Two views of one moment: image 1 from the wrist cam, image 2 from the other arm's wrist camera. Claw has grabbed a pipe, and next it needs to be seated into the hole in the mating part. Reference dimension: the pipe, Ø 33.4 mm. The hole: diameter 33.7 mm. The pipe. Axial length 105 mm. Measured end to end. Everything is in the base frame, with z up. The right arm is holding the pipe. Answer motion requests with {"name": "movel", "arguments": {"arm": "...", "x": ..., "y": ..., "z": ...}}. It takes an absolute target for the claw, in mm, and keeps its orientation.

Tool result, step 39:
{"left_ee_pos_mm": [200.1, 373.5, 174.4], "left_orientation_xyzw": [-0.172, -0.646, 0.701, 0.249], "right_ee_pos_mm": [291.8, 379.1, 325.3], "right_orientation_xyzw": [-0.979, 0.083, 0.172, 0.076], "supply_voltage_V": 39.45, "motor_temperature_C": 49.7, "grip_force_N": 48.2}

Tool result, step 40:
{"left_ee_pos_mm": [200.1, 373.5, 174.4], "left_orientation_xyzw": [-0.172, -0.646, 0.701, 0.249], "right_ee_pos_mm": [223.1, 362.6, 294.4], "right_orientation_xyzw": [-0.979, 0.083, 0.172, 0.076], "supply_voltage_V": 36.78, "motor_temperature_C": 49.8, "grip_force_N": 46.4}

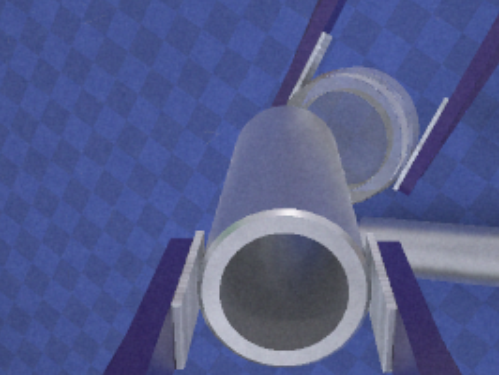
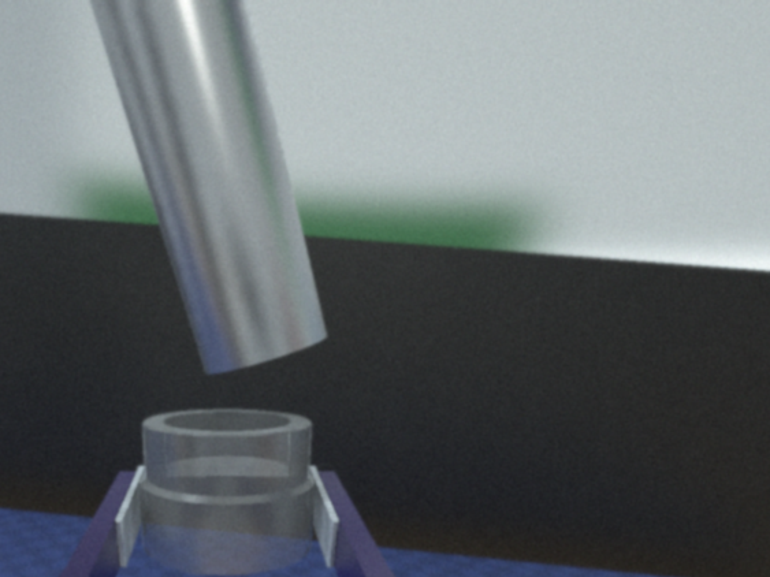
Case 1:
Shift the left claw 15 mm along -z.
{"name": "movel", "arguments": {"arm": "left", "x": 200.1, "y": 373.5, "z": 159.4}}
